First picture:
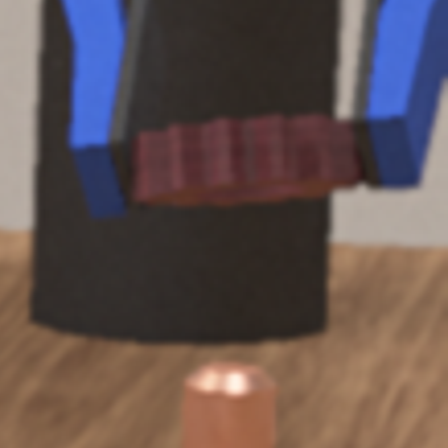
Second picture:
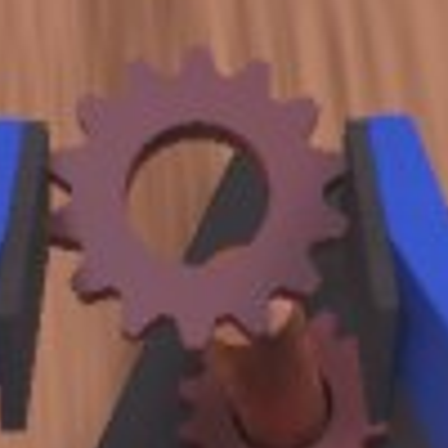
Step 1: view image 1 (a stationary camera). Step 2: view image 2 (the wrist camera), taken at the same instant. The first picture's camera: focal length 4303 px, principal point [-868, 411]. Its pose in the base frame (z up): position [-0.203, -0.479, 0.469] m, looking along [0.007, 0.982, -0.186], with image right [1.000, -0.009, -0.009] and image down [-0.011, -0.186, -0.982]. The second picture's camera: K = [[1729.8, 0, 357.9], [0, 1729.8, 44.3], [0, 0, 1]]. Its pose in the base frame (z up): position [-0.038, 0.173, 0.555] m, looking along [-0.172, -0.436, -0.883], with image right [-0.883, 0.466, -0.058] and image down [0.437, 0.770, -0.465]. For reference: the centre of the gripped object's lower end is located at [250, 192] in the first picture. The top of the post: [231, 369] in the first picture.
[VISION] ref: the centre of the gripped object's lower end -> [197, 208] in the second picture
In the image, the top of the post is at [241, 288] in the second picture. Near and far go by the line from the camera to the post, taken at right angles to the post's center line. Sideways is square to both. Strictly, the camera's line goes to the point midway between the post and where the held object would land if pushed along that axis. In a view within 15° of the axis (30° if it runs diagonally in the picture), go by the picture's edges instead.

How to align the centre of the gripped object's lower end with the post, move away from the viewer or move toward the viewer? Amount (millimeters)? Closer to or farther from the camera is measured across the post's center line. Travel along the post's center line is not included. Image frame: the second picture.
0.8 mm toward

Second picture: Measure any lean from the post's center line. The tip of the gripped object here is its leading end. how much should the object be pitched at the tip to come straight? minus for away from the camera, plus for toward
+14°

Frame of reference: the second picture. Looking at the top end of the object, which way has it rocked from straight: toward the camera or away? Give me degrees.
Toward the camera, 14°
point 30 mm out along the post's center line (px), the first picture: [239, 152]
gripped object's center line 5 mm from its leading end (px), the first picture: [248, 155]
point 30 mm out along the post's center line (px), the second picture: [207, 189]
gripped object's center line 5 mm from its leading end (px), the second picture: [197, 199]
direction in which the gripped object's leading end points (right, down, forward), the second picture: [-0.09, 0.27, 0.96]
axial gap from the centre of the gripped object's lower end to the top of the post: 24.6 mm
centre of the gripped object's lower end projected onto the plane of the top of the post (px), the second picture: [226, 287]
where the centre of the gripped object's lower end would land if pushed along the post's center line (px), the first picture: [243, 370]
